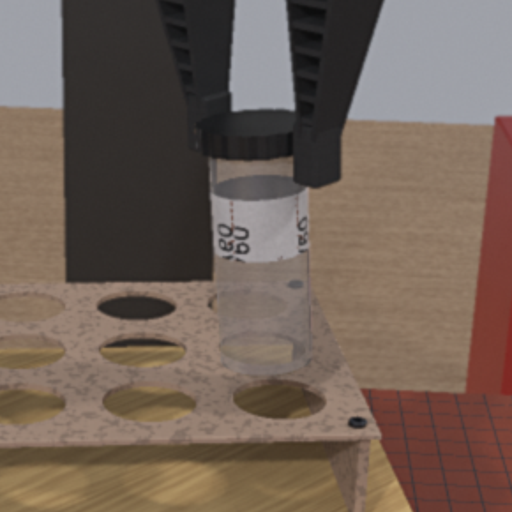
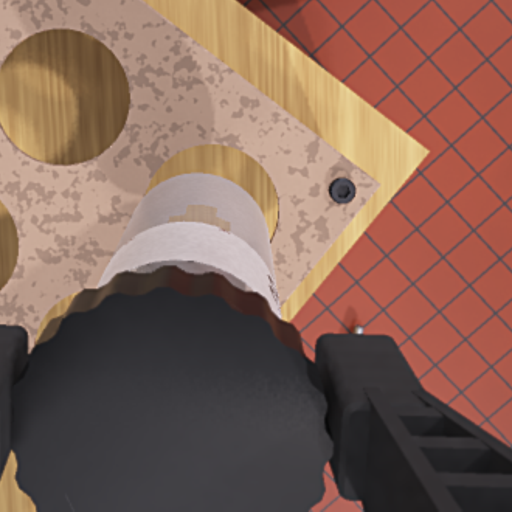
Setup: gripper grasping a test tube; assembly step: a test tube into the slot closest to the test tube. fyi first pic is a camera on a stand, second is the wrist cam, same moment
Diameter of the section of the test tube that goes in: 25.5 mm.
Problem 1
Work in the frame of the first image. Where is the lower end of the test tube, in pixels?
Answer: (266, 360)
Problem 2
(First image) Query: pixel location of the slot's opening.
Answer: (279, 398)
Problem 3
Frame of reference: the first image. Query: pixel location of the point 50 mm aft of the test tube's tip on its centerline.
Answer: (258, 185)
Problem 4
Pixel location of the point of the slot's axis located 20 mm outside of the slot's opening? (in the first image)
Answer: (282, 332)
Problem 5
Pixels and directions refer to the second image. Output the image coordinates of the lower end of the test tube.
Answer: (198, 240)
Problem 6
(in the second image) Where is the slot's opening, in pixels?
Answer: (211, 211)
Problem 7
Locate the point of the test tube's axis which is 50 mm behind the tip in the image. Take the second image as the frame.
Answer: (178, 364)
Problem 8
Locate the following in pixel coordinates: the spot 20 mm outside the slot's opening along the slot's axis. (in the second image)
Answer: (216, 236)
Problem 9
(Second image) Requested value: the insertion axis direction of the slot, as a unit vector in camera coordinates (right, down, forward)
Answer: [0.02, -0.13, 0.99]
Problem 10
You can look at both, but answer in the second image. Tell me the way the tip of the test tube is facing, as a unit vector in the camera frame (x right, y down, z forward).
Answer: [0.09, -0.18, 0.98]
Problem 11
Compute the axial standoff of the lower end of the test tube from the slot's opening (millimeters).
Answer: 11.5 mm
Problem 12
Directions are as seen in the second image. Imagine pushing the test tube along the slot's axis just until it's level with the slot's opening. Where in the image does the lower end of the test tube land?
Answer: (196, 226)
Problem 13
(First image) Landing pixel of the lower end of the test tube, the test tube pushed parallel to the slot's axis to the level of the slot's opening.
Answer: (264, 398)
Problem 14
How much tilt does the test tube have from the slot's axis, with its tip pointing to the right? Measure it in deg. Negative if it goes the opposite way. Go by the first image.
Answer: 5
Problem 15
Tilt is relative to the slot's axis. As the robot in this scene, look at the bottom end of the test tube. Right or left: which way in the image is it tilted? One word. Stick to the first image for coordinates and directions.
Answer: right
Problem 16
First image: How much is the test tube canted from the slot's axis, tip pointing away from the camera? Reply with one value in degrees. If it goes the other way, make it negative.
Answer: -1
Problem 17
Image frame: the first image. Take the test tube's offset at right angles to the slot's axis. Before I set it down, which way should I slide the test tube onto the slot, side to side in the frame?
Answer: Right
